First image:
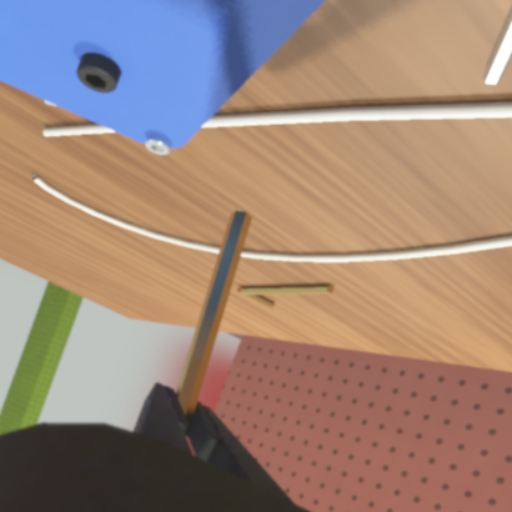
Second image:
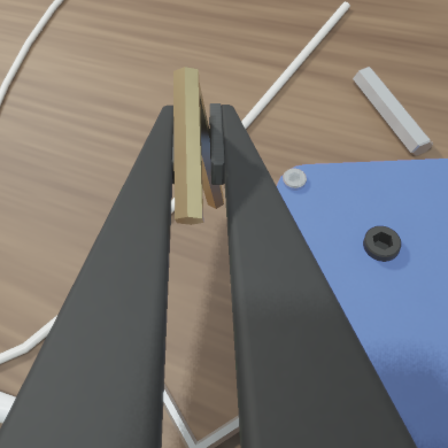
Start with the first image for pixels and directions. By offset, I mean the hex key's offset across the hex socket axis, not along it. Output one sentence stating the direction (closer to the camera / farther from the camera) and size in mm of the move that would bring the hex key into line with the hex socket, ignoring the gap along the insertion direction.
Move it 15.7 mm closer to the camera.
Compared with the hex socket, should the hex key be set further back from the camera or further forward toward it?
Further forward
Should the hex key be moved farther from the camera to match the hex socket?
No
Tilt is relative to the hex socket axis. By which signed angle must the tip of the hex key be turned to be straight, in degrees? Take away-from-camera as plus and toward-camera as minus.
-10°
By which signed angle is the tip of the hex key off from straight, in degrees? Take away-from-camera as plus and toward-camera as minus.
+10°
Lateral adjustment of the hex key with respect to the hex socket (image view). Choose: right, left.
Left
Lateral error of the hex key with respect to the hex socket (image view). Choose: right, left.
Right
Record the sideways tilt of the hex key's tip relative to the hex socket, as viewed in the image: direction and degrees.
Left, 2°
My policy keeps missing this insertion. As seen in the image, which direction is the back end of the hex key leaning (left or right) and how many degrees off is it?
Right, 2 degrees
